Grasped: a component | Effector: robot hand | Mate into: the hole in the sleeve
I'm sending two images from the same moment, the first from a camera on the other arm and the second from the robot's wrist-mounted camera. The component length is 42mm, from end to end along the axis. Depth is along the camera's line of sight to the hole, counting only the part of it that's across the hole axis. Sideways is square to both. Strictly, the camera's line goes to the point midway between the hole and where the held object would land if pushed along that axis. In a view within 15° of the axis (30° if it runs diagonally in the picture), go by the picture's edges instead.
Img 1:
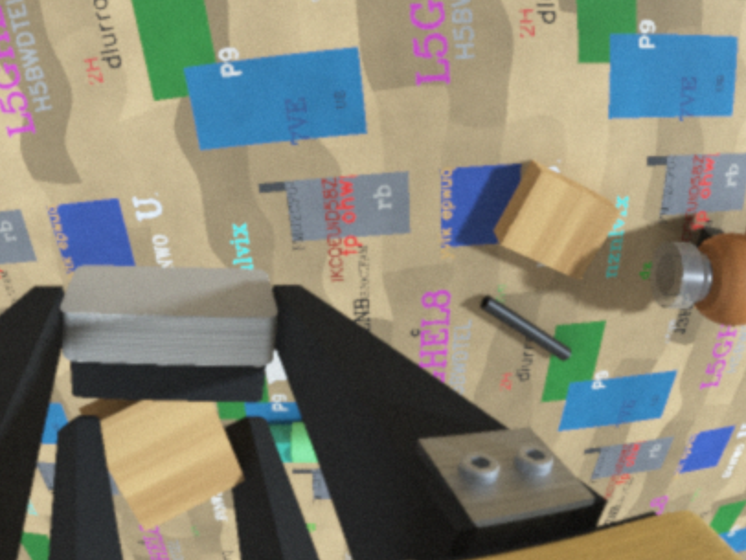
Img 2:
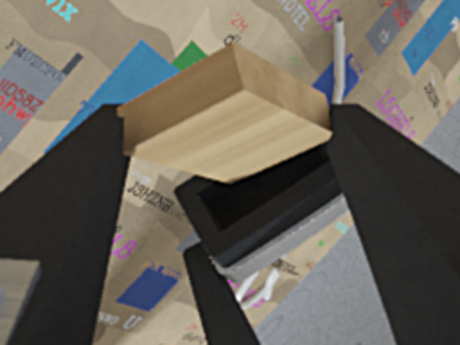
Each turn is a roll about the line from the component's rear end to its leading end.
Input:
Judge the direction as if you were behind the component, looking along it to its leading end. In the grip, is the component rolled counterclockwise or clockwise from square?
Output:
counterclockwise
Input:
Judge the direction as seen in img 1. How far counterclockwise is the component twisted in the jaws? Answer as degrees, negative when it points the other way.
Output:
-14
